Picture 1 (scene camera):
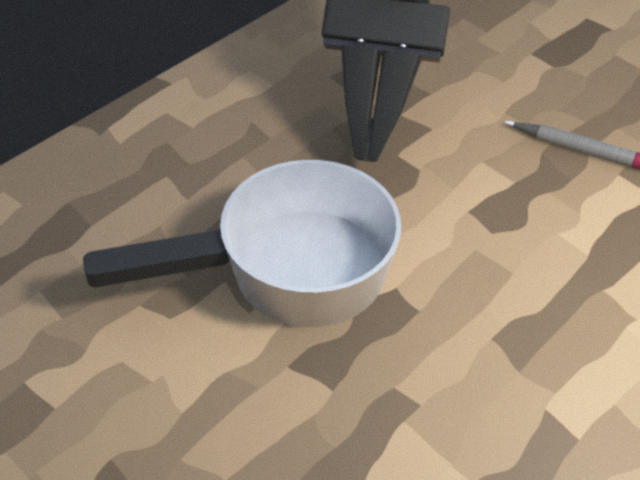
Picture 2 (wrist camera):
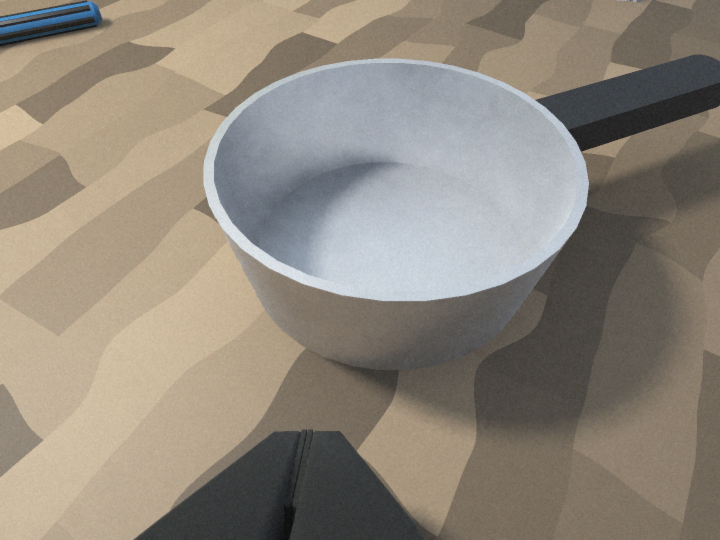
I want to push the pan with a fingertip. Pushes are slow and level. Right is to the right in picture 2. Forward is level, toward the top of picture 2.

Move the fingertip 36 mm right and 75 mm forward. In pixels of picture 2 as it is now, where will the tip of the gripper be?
[422, 239]

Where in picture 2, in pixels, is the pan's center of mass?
[405, 212]

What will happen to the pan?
It slides, and turns counterclockwise by about 10° (seen from above).
